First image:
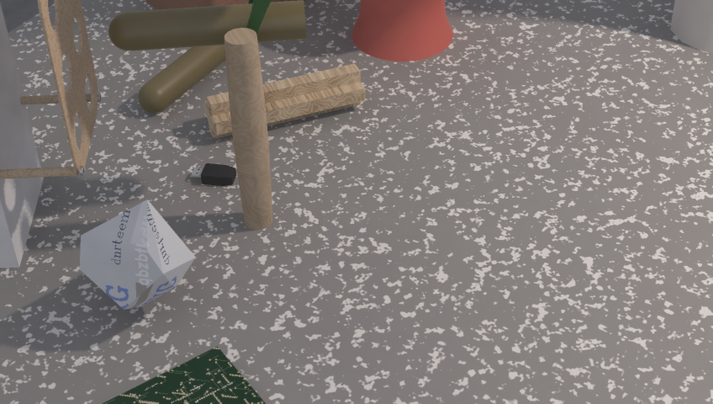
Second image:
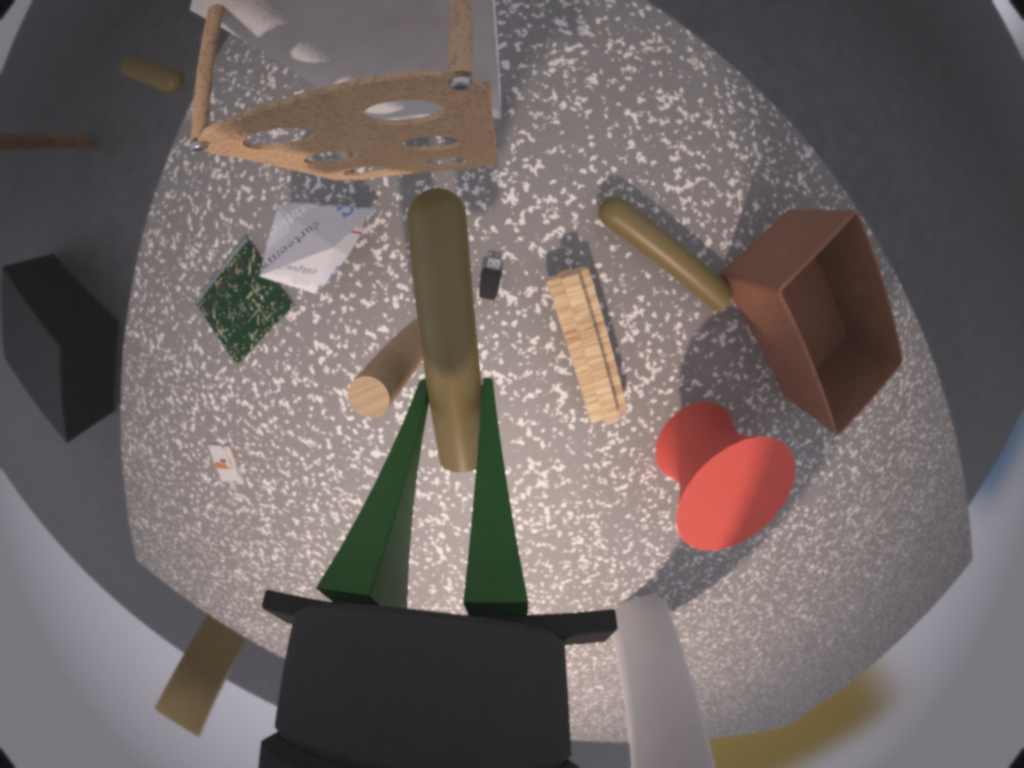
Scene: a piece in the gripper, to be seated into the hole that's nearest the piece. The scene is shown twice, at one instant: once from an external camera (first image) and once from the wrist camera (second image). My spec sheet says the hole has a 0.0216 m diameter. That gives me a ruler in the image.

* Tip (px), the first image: (109, 32)
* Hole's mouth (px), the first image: (77, 34)
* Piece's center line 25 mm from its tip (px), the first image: (154, 29)
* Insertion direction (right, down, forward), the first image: [-1.00, 0.04, -0.02]
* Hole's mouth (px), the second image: (430, 144)
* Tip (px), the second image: (434, 188)
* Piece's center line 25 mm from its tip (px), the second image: (440, 257)
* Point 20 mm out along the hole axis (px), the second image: (431, 197)
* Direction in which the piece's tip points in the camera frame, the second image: [-0.07, -0.93, -0.36]
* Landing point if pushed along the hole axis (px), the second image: (433, 143)
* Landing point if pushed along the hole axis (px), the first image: (78, 34)
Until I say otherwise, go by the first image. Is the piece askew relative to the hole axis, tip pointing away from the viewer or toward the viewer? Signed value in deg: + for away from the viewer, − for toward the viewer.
-2
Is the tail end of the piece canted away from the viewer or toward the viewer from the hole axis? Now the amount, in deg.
2° away
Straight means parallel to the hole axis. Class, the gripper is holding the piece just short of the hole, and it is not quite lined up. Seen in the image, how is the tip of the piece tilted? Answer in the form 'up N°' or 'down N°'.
down 2°
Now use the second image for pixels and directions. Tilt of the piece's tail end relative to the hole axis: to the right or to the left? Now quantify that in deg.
3° right
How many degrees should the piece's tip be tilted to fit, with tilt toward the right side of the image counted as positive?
3°
